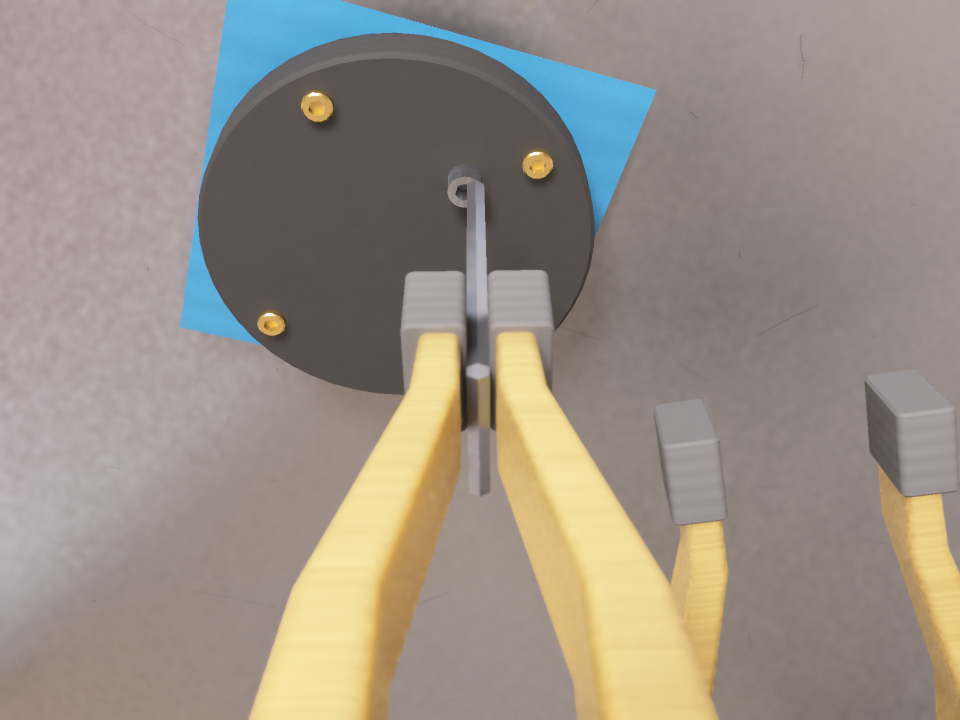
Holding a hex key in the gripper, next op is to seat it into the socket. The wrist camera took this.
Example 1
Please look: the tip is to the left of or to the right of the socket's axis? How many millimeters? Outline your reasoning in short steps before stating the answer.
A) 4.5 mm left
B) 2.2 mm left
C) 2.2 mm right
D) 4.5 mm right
Tip at [475, 188], socket at [464, 192]
Gap along the axis ≈ 13.6 mm
Pushed straight in, it lands at [474, 157]
Its miss has a component of 10.4 px to the right
Scale that way ≈ 4.7 px/mm
Offset = 10.4 / 4.7 = 2.2 mm
=> C
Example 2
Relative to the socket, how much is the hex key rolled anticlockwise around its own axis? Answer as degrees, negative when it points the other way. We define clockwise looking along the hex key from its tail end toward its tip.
17
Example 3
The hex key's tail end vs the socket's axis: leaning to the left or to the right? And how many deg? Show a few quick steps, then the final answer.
Tip at [475, 188]
50 mm back along its center line: [477, 332]
If it were straight, that would be at [480, 337]
The difference has a component of 2.7 px to the left
At about 6.21 px/mm, that's 2.7 / 6.21 = 0.4 mm
Its tail end leans asin(0.4 / 50) = 0° that way
=> 0°
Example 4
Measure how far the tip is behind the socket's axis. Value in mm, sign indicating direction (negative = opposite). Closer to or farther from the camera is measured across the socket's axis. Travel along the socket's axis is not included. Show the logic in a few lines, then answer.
Tip at [475, 188], socket at [464, 192]
Gap along the axis ≈ 13.6 mm
Pushed straight in, it lands at [474, 157]
Its miss has a component of 34.9 px toward the viewer
Scale that way ≈ 4.23 px/mm
Offset = 34.9 / 4.23 = 8.3 mm
=> -8.3
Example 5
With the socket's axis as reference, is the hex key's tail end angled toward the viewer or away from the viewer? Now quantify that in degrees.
1° toward
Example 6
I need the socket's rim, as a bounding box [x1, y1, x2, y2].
[455, 183, 474, 200]
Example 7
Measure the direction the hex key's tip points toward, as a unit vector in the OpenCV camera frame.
[-0.01, -0.60, 0.80]
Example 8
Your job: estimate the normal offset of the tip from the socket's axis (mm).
8.5
